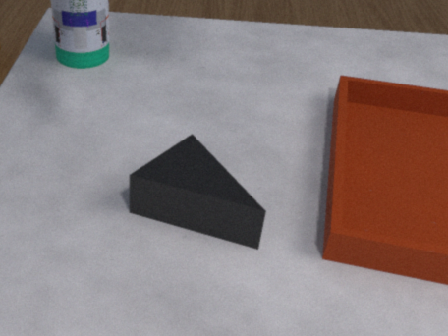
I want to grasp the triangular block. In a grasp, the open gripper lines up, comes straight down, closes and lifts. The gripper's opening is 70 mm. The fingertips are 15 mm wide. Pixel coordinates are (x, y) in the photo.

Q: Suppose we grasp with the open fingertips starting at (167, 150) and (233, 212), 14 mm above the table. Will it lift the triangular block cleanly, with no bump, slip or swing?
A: No
